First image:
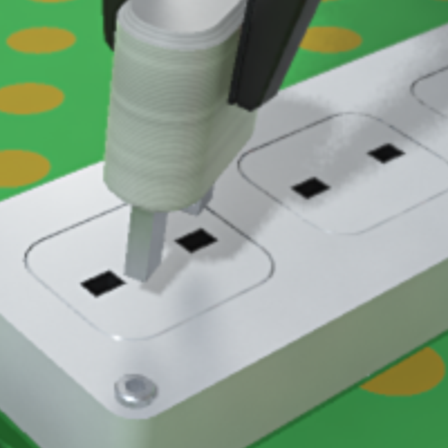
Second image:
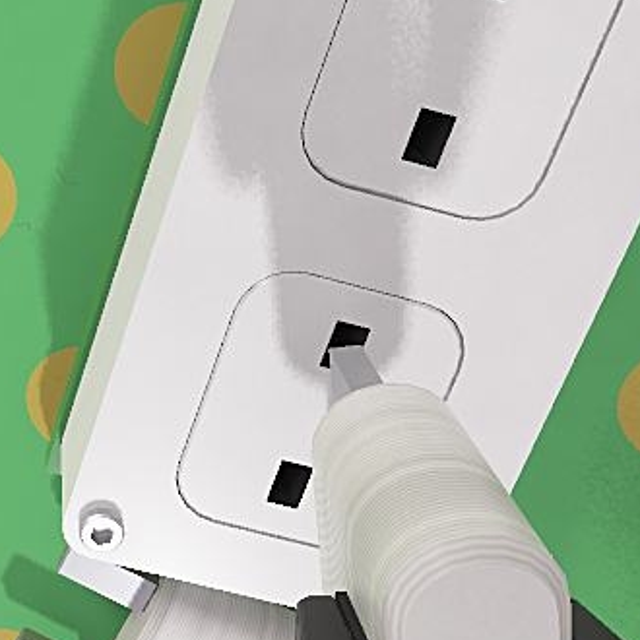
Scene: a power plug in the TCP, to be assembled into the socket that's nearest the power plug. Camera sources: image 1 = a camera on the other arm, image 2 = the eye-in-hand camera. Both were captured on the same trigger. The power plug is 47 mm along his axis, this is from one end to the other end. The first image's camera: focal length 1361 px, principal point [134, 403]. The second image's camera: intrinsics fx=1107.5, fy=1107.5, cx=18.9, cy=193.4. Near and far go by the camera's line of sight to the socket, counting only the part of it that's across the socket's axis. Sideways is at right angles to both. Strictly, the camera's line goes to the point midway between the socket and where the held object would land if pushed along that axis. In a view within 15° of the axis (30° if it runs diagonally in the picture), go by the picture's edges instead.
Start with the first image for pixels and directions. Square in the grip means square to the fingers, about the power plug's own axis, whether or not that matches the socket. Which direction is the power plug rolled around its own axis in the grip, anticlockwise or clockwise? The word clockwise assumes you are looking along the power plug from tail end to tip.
anticlockwise
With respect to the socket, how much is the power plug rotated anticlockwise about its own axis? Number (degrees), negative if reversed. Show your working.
Across its tip, its midline runs from [158, 233] to [179, 241]
Matched to the socket, that would run from [161, 231] to [176, 243]
So it's rolled about 24° anticlockwise
Answer: +24
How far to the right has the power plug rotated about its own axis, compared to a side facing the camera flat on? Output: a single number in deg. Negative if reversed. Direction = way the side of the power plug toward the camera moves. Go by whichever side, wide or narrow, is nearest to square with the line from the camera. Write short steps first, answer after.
Across its tip, its midline runs from [158, 233] to [179, 241]
Square to the camera, that would run from [157, 236] to [180, 239]
So it's rolled about 20° to the left
Answer: -20
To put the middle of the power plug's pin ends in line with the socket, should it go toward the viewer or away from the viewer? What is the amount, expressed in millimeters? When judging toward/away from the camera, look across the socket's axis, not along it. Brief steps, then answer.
The first image: tip at [169, 237], socket at [150, 261]
The second image: tip at [350, 441], socket at [316, 417]
Let g be the gap along the axis, d the offset away from the first image's camera, and s the offset to the right in the first image
s ≈ 2.7 mm
In the first image it looks 4.5 mm out along the axis: 0.8 g + 0.61 d = 4.5
In the second image it looks 4.4 mm out along the axis: 0.54 g - 0.84 d - 0.05 s = 4.4
Solving: g = 6.5 mm, d = -1.2 mm
Answer: away, 1.2 mm
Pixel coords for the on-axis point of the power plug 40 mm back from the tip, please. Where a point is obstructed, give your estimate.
[198, 26]
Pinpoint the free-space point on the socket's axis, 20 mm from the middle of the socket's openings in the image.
[162, 166]
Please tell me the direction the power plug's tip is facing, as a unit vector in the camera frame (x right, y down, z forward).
[-0.09, 0.72, 0.69]
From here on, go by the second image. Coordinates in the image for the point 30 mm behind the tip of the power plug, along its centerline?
[424, 592]
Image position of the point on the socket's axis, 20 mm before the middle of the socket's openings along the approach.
[355, 502]
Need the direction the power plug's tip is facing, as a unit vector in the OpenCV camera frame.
[0.03, -0.32, 0.95]
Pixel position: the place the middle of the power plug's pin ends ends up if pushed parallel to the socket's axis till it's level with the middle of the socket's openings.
[338, 416]
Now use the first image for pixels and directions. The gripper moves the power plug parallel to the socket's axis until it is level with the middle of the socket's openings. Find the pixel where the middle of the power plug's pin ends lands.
[165, 267]
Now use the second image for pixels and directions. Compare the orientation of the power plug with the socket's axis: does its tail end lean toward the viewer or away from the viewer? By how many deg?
0°
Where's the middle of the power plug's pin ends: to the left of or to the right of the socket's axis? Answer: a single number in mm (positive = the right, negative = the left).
+2.7
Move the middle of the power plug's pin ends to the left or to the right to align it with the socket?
left
